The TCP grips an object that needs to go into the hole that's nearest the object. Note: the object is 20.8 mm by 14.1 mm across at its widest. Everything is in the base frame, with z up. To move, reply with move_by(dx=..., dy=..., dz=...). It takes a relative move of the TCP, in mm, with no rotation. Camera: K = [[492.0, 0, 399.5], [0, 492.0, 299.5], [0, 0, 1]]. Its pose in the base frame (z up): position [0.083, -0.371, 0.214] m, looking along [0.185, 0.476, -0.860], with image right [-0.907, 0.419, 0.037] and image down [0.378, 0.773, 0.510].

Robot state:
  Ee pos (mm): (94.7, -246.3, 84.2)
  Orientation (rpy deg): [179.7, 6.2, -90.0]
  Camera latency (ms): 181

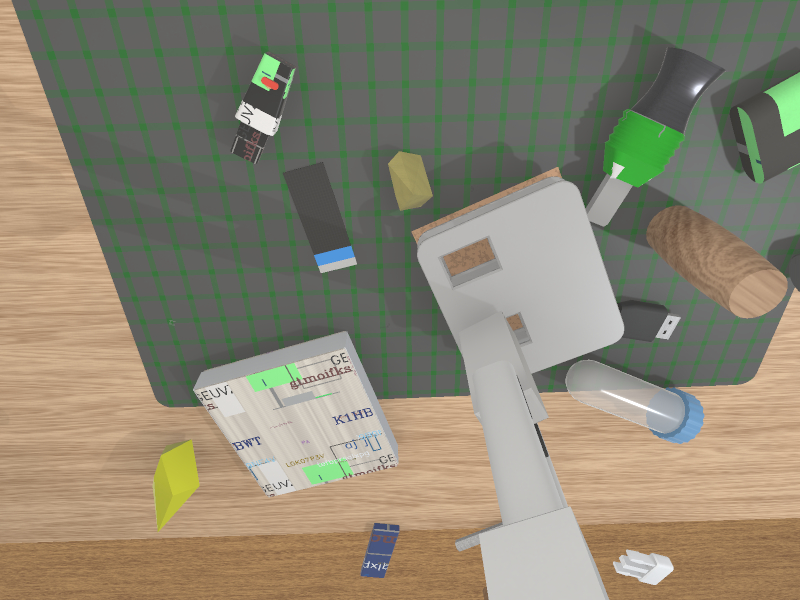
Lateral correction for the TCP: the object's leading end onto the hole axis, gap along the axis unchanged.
move_by(dx=-5.3, dy=4.9, dz=1.0)

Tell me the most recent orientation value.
[179.7, 6.2, -90.0]
